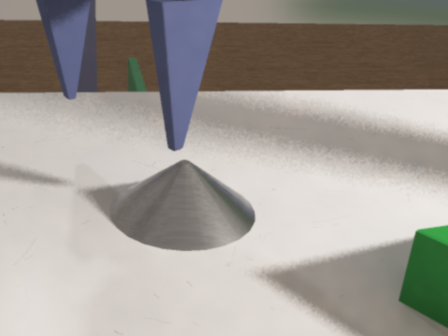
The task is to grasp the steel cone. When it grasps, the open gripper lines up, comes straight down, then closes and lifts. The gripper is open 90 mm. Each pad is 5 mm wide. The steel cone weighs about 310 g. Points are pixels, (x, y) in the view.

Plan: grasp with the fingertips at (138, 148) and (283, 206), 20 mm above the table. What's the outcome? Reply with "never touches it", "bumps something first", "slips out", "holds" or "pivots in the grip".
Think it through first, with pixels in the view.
Way in: clear.
The fingers overlap it by 5 mm from their tips.
They meet a corner or a slope.
That's too steep for friction to hold.
Answer: slips out
